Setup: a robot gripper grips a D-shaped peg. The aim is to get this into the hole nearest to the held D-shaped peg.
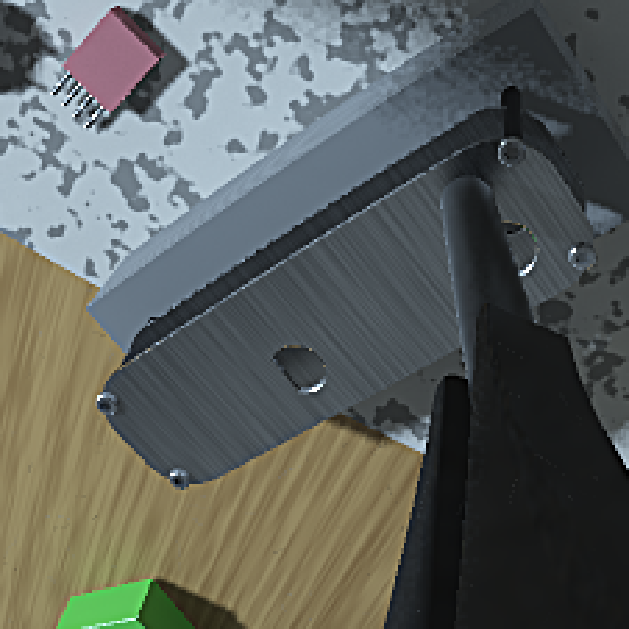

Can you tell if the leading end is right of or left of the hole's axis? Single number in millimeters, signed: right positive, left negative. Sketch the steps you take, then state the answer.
Leading end at (467, 202), hole at (506, 250)
Gap along the axis ≈ 4.6 mm
Pushed straight in, it lands at (468, 194)
Its miss has a component of 40.6 px left
Scale that way ≈ 4.61 px/mm
Offset = 40.6 / 4.61 = 8.8 mm
Answer: -8.8

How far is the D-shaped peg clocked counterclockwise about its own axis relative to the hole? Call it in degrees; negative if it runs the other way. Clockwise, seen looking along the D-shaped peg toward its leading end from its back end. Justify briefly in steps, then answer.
Across its leading end, its midline runs from (442, 192) to (491, 213)
Matched to the hole, that would run from (452, 181) to (482, 223)
So it's rolled about 31° counterclockwise
Answer: 31

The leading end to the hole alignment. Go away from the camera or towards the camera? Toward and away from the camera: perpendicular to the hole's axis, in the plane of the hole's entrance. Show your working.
Leading end at (467, 202), hole at (506, 250)
Gap along the axis ≈ 4.6 mm
Pushed straight in, it lands at (468, 194)
Its miss has a component of 54.3 px towards the camera
Scale that way ≈ 4.2 px/mm
Offset = 54.3 / 4.2 = 12.9 mm
Answer: Away

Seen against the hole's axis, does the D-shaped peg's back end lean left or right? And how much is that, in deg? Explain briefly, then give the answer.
Leading end at (467, 202)
30 mm back along its center line: (480, 256)
If it were straight, that would be at (460, 268)
The difference has a component of 19.1 px right
At about 5.57 px/mm, that's 19.1 / 5.57 = 3.4 mm
Its back end leans asin(3.4 / 30) = 7° that way, so its leading end points left
Answer: Right, 7 degrees

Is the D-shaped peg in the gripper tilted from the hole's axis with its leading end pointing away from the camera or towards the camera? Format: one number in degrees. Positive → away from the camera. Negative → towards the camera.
5

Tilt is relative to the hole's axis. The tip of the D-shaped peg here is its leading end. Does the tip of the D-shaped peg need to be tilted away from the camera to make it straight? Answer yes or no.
no
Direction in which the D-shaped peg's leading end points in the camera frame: [-0.11, -0.40, 0.91]
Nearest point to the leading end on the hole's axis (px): (506, 259)
